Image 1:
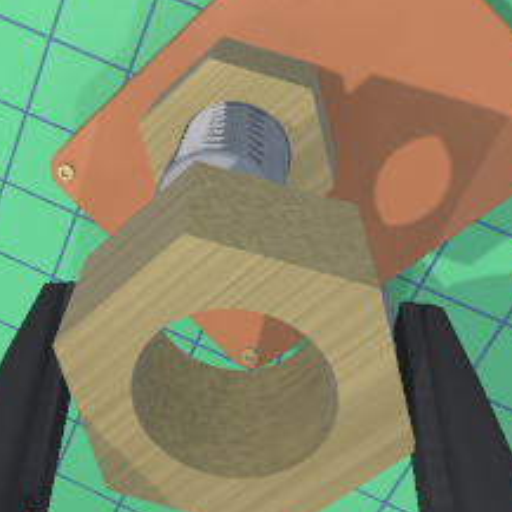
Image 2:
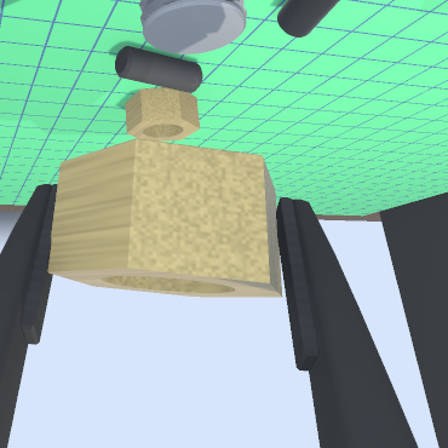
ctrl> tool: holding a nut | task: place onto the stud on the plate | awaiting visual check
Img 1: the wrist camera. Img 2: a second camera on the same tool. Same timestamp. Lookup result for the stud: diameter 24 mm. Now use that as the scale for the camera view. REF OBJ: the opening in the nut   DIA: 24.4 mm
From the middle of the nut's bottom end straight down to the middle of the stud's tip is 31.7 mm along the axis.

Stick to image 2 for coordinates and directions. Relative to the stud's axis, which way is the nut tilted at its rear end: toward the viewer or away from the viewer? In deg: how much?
toward, 2°

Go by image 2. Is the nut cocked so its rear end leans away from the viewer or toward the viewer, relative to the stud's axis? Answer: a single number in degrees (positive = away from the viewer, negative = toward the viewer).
-2

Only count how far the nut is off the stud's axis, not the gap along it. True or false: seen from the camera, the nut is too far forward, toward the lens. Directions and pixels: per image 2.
False

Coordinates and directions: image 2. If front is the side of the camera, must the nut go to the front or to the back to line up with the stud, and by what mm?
To the front, 1.5 mm.

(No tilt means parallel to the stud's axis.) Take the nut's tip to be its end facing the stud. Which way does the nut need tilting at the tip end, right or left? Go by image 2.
Left
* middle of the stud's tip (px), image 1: (215, 210)
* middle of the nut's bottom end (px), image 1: (236, 298)
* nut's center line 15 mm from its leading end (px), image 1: (233, 367)
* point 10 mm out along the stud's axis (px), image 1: (206, 235)
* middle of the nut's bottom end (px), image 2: (170, 175)
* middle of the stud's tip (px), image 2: (194, 31)
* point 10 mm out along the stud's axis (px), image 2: (198, 71)
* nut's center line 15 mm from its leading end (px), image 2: (168, 254)
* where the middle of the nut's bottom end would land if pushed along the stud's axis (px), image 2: (159, 38)
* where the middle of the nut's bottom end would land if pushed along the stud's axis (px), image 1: (258, 204)

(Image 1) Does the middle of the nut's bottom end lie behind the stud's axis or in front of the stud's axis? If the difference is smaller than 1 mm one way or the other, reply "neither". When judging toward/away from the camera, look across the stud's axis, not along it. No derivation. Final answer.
in front

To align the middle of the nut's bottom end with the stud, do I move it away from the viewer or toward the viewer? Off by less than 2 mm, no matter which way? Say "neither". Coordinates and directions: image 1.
away

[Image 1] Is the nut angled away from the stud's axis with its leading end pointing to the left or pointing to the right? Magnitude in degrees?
left, 6°
